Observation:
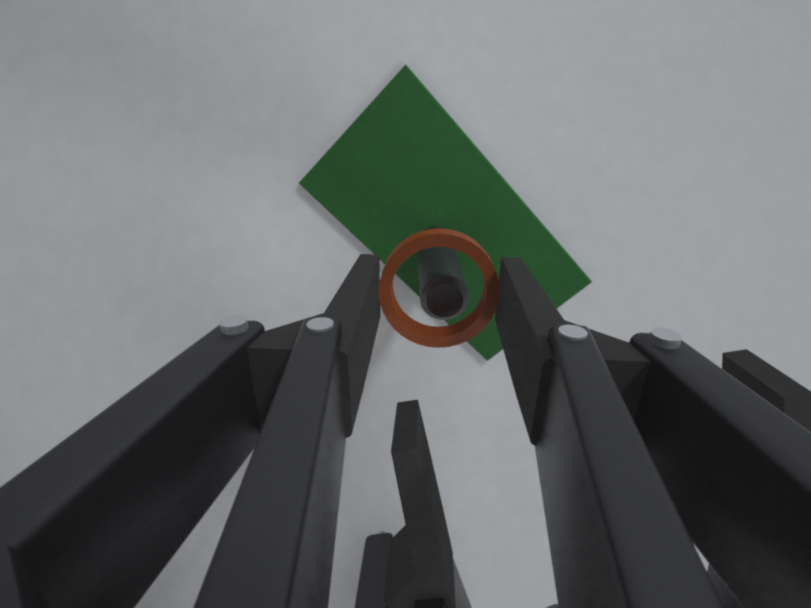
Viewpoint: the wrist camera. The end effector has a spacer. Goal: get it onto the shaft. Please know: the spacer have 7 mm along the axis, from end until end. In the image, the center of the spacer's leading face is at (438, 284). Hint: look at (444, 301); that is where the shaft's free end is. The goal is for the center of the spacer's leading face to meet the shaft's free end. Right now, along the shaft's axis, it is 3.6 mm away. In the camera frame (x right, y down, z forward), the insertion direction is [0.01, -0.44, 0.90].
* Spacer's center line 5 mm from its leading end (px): (438, 290)
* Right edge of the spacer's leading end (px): (495, 276)
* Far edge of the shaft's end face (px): (447, 317)
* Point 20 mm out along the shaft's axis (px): (450, 334)
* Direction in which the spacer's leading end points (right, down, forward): [0.05, -0.35, 0.94]
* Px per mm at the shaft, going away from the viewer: 3.0
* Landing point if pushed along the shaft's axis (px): (437, 280)
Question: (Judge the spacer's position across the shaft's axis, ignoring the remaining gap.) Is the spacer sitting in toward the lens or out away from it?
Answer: in
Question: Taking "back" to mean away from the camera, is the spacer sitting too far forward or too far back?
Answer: too far forward
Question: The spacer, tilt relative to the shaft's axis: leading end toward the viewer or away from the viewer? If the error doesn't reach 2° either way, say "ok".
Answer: Away
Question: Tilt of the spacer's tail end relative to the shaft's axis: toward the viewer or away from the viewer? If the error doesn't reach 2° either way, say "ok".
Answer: Toward
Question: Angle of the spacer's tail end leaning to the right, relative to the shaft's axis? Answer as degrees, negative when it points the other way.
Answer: -2
